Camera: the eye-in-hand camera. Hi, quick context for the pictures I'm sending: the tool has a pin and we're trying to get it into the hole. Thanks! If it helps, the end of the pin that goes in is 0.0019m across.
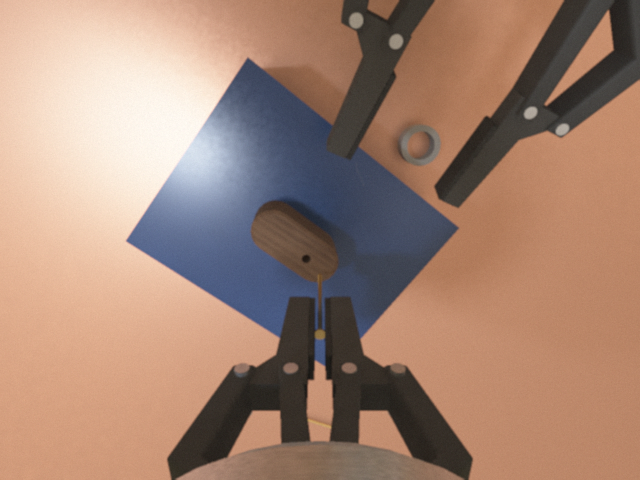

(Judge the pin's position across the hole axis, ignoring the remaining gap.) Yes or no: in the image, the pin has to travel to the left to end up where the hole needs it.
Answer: Yes
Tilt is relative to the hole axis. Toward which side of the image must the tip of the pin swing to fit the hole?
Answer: Left
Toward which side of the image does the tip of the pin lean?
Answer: Right
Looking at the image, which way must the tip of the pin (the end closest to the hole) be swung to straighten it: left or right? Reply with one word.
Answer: left
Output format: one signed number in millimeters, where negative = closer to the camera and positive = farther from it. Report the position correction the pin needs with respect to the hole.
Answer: -7.7
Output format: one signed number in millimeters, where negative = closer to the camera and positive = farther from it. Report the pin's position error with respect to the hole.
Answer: 7.7
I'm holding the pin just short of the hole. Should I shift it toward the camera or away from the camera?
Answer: I should shift it toward the camera.
